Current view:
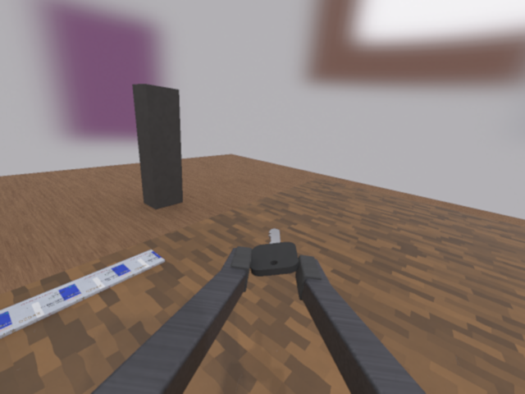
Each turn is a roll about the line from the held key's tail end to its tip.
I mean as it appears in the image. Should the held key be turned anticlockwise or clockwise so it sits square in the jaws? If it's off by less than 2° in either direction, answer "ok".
Clockwise
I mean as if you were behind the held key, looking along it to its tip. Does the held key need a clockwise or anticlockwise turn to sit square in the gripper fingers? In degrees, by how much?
16° clockwise
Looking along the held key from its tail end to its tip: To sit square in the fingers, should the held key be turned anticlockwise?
No
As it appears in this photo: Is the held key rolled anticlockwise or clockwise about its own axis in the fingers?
Anticlockwise
